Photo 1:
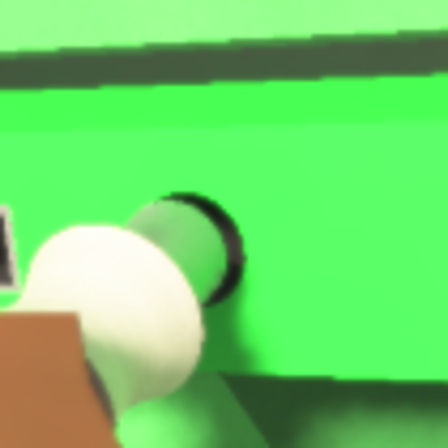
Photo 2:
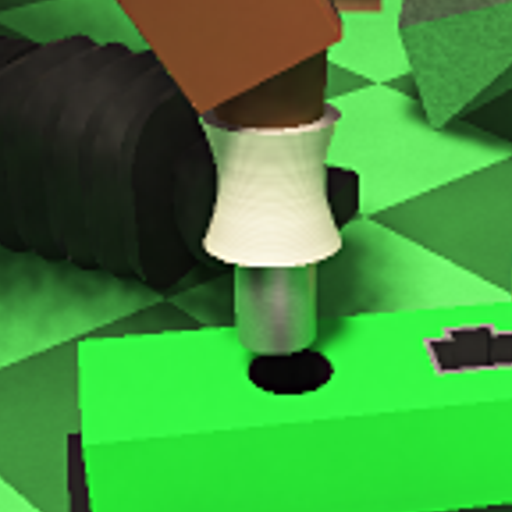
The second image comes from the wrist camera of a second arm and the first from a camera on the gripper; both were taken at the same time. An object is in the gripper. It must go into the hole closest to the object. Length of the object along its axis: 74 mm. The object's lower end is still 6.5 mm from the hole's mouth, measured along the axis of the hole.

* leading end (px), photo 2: [275, 338]
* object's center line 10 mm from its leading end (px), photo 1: [128, 299]
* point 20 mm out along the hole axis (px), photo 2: [285, 235]
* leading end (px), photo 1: [177, 249]
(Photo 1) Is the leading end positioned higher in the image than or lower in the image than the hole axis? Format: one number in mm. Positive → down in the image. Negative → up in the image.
-2.4
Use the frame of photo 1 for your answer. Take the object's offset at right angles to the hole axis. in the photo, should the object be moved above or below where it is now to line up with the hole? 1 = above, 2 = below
2
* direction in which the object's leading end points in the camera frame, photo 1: [0.49, -0.52, 0.70]
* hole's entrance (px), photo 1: [190, 250]
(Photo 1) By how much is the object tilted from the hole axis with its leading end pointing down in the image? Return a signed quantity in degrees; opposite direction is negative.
-8
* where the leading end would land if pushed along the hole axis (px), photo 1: [207, 228]
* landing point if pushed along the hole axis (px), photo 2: [277, 381]
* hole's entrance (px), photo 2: [290, 370]
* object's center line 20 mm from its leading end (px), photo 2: [271, 187]
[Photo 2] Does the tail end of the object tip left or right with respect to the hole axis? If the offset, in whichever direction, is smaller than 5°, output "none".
none
